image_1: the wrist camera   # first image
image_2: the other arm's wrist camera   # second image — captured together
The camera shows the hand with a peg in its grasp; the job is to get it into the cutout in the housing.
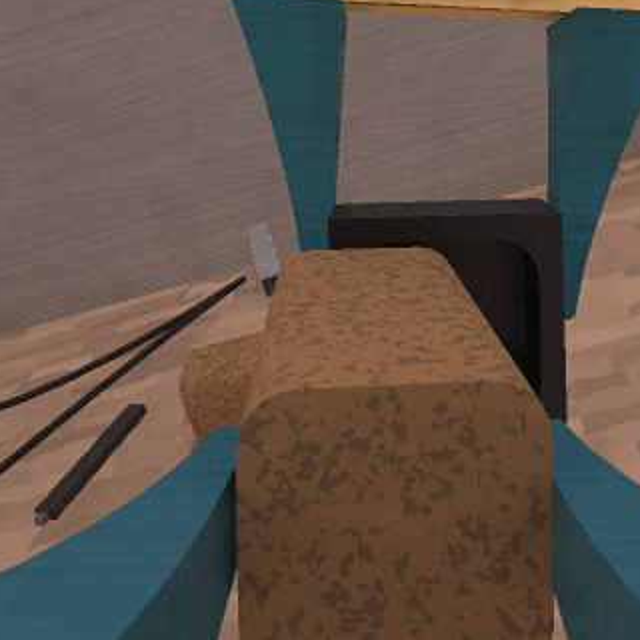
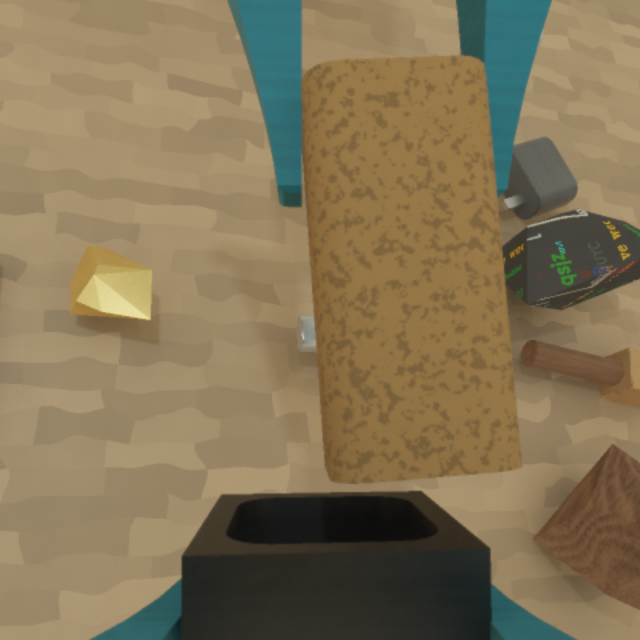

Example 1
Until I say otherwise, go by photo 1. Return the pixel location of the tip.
(366, 336)
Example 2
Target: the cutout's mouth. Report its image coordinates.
(448, 333)
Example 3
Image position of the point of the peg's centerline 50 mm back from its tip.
(381, 434)
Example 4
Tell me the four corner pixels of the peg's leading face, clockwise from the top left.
(275, 251), (453, 246), (454, 420), (278, 428)
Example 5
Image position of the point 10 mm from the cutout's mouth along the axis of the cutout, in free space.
(451, 345)
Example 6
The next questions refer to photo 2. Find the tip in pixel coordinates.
(413, 465)
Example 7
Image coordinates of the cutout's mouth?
(329, 515)
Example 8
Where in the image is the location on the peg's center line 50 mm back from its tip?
(395, 241)
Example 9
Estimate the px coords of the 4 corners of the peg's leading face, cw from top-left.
(323, 462), (472, 450), (534, 469), (332, 486)
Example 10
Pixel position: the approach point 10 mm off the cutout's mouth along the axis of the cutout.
(329, 470)
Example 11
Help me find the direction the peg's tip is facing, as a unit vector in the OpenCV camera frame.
[0.07, 1.00, -0.06]
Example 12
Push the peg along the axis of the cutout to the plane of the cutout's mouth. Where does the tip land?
(414, 517)
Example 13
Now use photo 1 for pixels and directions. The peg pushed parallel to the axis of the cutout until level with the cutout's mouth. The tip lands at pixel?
(367, 322)
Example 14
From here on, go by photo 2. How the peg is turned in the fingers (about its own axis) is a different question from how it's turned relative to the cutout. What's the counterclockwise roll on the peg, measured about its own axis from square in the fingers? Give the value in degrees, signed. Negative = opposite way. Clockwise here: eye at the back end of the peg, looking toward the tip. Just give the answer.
0.0
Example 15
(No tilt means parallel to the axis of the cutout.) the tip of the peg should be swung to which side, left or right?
left
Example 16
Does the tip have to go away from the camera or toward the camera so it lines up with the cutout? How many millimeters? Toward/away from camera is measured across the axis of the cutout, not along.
Away, 0.3 mm
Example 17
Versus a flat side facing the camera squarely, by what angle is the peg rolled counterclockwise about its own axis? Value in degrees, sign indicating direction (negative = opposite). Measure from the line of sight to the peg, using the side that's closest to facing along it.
10.9
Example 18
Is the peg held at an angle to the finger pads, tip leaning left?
No
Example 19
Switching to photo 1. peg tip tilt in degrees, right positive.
-3.8
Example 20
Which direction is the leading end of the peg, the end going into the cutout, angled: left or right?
left
